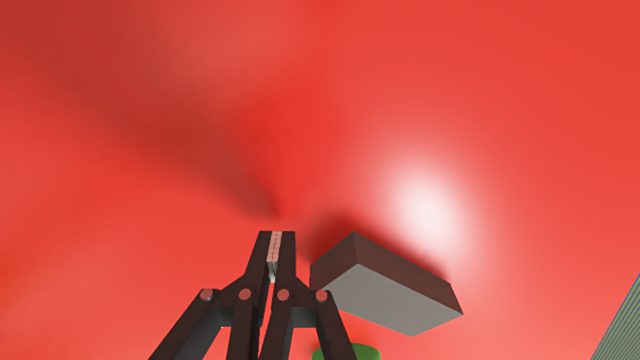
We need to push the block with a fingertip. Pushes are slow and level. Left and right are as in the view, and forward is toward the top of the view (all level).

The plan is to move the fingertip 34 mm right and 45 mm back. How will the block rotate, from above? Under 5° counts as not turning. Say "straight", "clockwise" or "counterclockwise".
counterclockwise

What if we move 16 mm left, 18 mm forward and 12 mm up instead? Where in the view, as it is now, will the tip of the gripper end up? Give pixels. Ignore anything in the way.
(235, 237)
